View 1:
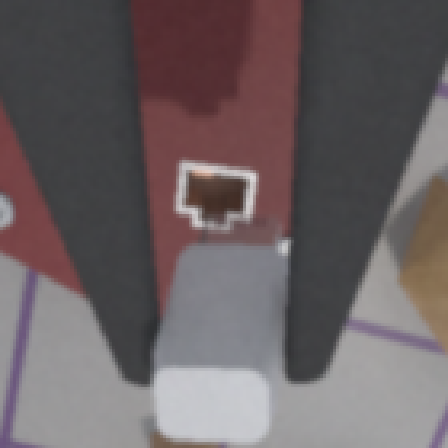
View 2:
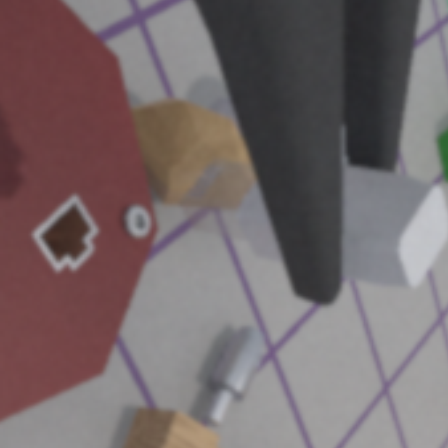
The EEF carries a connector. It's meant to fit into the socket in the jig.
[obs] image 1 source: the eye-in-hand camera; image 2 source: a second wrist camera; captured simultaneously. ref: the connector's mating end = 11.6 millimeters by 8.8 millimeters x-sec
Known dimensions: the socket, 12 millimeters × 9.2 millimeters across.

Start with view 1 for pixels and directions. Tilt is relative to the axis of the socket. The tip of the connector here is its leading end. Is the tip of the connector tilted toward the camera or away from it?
toward
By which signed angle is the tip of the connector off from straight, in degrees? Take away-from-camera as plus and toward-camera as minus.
-8.4°
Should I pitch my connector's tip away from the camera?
Yes.
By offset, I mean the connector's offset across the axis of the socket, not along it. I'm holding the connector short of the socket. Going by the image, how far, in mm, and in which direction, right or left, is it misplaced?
4.3 mm, right
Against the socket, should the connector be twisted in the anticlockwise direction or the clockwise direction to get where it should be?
clockwise
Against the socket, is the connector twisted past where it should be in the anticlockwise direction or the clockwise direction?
anticlockwise
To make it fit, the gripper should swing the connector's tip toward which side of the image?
Left
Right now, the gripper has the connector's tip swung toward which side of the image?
Right
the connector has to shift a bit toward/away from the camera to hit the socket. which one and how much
away, 4.1 mm
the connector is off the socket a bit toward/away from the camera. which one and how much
toward, 4.1 mm
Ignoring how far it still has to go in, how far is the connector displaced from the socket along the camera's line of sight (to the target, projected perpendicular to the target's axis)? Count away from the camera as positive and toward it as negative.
-4.1 mm
